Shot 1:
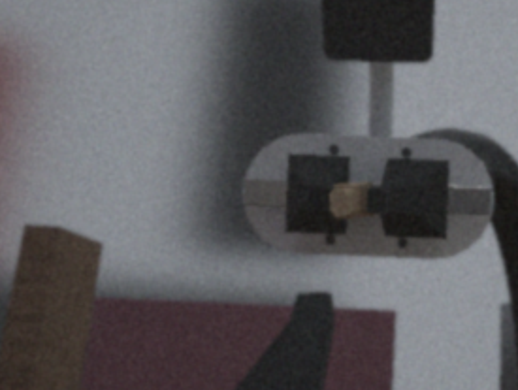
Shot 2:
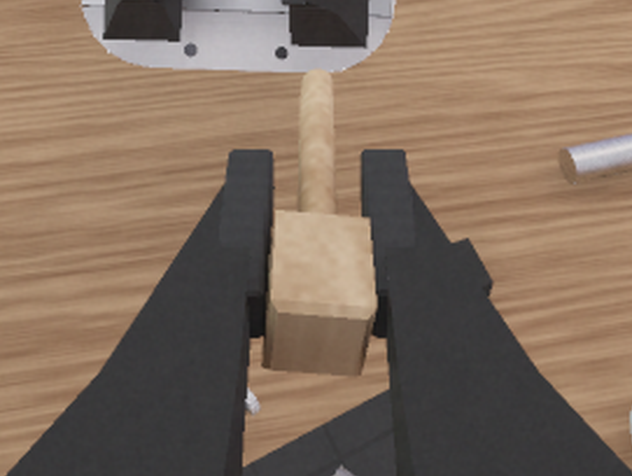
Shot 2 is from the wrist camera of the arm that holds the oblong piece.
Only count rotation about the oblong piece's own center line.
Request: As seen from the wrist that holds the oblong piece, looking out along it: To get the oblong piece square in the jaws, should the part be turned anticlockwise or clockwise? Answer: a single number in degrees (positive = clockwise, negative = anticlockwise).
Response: -7
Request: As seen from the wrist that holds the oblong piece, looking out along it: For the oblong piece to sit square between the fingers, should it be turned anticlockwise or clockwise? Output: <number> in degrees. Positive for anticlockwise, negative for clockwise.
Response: 7
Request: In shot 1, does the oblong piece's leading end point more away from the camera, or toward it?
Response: toward
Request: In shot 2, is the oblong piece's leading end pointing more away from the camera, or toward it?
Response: away
